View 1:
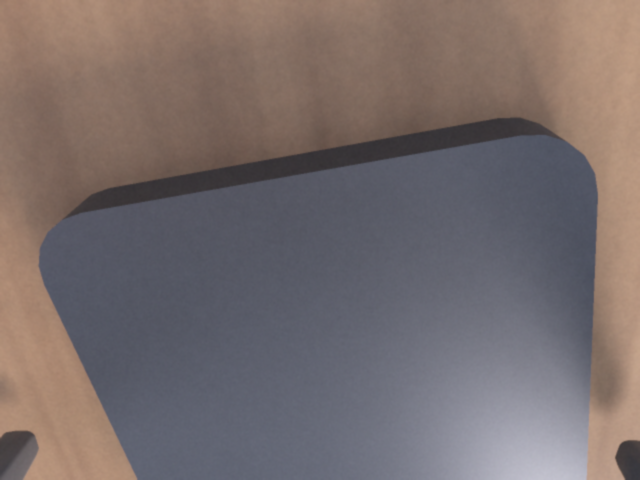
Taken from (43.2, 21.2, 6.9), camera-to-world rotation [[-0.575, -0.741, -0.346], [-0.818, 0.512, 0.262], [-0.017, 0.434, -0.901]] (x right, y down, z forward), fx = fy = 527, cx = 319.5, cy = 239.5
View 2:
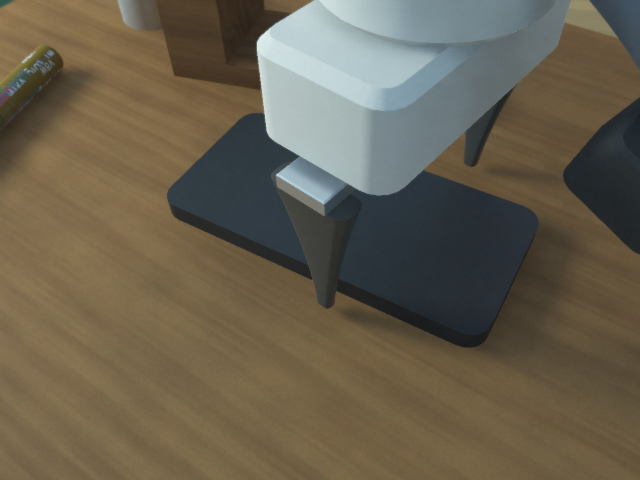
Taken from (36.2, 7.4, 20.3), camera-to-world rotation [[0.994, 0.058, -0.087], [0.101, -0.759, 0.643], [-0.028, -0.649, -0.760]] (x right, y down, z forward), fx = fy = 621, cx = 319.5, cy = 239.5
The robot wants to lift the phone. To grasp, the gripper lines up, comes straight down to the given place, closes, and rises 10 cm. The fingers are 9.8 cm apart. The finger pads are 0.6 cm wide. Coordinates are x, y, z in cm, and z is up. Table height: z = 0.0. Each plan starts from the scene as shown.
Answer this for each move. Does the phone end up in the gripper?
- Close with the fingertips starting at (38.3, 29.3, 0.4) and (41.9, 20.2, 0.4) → No
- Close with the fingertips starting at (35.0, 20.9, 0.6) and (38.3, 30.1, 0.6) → Yes
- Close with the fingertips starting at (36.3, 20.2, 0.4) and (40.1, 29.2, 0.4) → Yes
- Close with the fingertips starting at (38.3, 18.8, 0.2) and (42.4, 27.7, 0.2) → Yes
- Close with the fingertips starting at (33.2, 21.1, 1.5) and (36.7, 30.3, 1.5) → No
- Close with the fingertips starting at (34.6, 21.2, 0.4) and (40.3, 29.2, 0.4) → Yes
